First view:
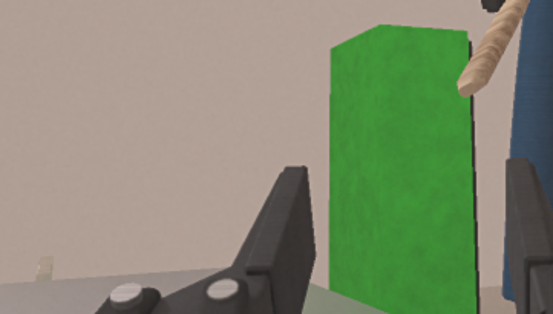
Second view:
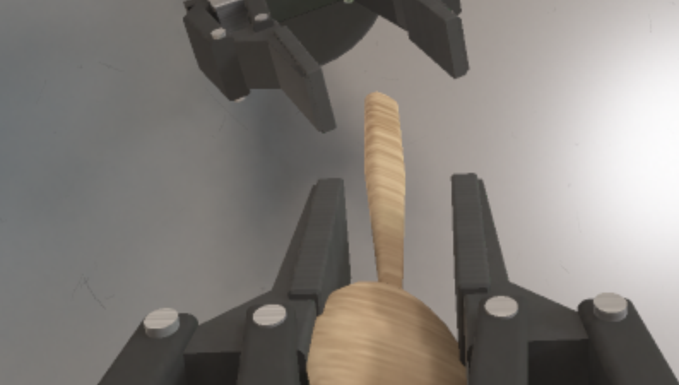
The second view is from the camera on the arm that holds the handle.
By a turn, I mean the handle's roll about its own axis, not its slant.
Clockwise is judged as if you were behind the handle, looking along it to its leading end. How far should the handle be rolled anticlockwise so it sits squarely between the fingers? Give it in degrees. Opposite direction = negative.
27

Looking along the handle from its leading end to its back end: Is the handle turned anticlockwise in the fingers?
yes

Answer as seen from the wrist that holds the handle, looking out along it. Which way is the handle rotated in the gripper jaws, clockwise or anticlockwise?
clockwise
